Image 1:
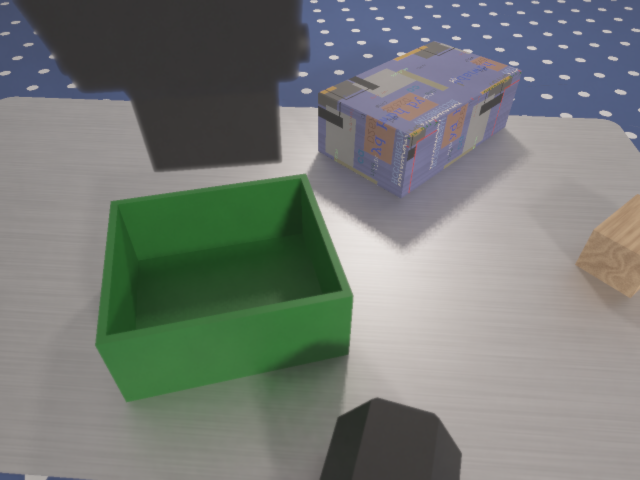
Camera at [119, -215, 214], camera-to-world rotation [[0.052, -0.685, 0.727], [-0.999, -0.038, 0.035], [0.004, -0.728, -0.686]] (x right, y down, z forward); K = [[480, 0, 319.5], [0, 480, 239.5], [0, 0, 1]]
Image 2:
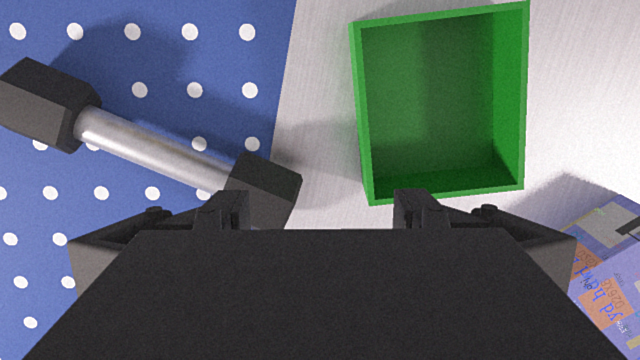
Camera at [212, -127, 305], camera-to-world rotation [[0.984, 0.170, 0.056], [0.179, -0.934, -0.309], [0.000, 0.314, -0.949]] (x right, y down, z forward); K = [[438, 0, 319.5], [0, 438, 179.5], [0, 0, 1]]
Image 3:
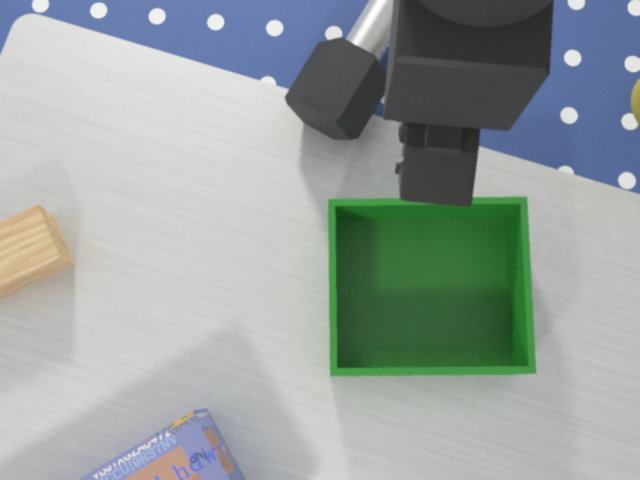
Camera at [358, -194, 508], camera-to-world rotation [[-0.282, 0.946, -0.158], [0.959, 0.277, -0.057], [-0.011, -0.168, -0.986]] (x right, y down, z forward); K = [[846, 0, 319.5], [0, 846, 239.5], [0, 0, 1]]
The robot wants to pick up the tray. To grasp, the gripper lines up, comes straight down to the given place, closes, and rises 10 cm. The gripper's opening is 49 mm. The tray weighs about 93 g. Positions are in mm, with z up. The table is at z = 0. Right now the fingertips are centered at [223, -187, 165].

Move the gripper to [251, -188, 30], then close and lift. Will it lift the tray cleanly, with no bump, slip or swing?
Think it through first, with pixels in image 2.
Open fingertips: [325, 144] and [401, 143]
Their height above the table: 30 mm
Way in: clear.
The fingers overlap it by 18 mm from their tips.
Width at the pads: 5 mm
Once gripped, the pads press on it head-on.
Weight: about 93 g
Center of mass: [431, 103], 50 mm horizontally from the middle of where it's gripped
The pads can hold that.
Answer: Yes.

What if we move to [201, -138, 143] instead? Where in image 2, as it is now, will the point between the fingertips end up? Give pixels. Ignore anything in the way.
[286, 59]

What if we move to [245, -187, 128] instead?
[372, 193]
